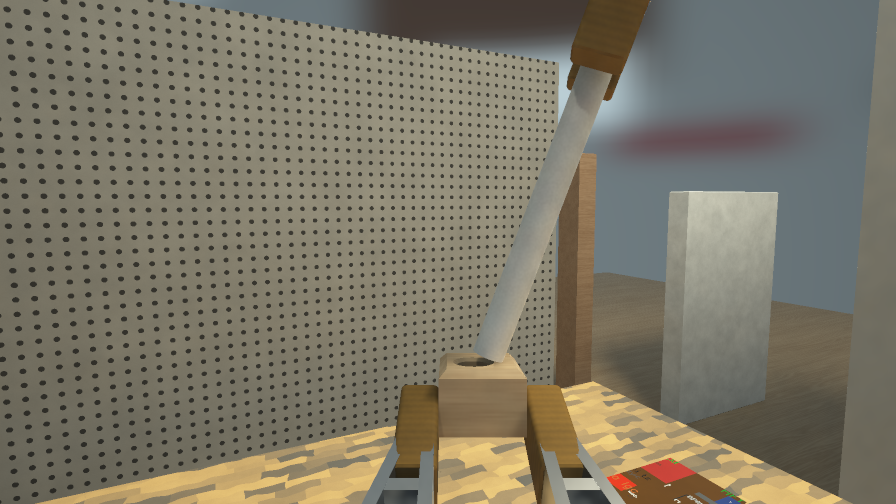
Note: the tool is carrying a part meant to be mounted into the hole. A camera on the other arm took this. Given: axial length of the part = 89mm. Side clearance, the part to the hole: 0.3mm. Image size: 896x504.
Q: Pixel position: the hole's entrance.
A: (473, 361)
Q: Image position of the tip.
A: (488, 355)
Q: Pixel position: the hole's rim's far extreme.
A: (473, 357)
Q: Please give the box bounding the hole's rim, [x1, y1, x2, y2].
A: [456, 357, 490, 365]
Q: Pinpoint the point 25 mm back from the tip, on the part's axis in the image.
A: (521, 265)
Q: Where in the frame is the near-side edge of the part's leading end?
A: (488, 359)
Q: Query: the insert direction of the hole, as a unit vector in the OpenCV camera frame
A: [0.00, 1.00, 0.00]
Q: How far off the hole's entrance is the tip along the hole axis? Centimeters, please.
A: 0.16 cm
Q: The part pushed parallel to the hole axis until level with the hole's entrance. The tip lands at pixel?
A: (488, 361)
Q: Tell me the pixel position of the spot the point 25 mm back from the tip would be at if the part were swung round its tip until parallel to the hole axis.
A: (487, 259)
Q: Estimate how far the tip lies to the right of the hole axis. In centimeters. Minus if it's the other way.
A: +0.38
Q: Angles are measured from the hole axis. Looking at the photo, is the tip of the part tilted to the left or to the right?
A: To the left.
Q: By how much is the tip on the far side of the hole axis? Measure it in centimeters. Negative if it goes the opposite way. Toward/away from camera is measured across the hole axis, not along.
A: +0.08
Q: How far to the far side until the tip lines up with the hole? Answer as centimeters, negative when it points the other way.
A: -0.08
